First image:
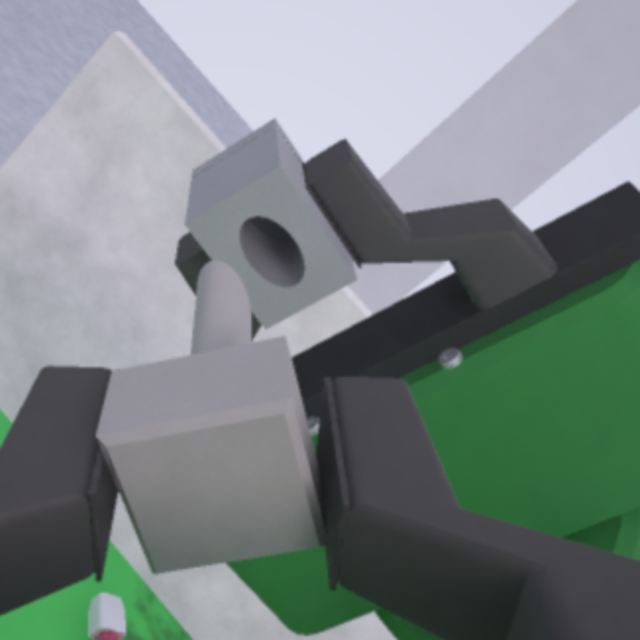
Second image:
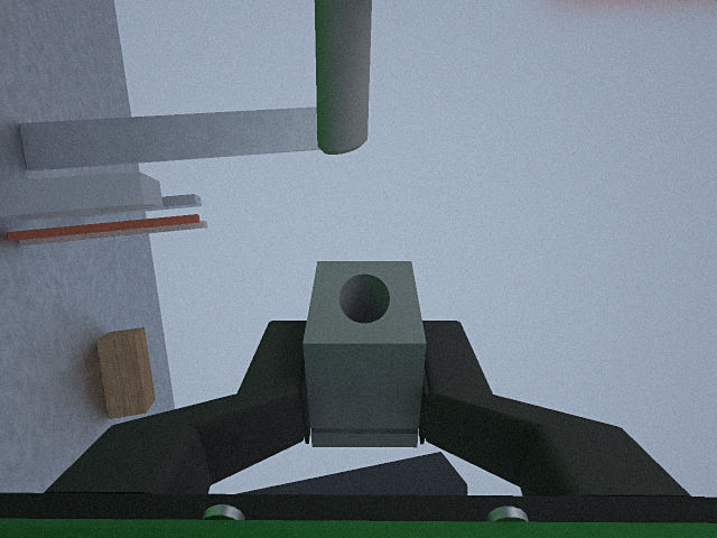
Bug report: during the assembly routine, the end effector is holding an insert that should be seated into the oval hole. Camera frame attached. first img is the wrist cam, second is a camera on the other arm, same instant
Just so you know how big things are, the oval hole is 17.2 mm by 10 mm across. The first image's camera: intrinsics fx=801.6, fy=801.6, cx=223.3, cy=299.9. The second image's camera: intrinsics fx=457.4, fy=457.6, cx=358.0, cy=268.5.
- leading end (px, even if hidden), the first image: [224, 299]
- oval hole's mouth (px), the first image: [272, 252]
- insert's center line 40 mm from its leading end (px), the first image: [218, 465]
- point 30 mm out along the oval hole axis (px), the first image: [278, 340]
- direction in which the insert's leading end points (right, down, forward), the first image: [0.02, -0.48, 0.88]
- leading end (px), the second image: [343, 146]
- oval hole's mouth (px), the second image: [364, 296]
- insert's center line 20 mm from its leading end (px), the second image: [344, 24]
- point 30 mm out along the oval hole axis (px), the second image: [364, 145]
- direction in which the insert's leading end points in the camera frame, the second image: [-0.02, 0.88, 0.48]
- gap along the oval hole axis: 27.1 mm
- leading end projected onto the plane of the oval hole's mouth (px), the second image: [346, 271]
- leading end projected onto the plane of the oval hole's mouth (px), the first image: [227, 224]
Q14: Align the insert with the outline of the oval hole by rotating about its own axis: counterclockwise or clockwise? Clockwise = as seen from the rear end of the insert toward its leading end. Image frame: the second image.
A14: counterclockwise
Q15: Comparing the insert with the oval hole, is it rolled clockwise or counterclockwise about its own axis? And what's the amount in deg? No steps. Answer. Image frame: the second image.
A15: clockwise, 20 degrees
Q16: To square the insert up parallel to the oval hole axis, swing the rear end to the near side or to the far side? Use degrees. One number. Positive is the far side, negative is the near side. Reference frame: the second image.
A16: -2
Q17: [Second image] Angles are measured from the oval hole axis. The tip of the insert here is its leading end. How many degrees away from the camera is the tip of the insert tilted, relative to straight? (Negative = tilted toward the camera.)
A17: -2°
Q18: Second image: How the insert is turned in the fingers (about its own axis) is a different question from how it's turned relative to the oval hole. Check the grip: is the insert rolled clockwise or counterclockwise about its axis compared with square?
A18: counterclockwise
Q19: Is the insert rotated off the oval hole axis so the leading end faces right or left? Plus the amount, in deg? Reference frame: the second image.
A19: left, 2 degrees
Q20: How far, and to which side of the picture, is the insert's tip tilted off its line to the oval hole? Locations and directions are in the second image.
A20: 2° to the left
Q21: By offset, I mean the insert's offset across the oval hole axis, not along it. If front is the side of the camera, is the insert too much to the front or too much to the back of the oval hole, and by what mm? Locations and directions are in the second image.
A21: Too much to the back, 9.7 mm.
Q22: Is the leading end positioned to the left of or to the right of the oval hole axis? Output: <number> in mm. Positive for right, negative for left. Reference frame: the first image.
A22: -8.5
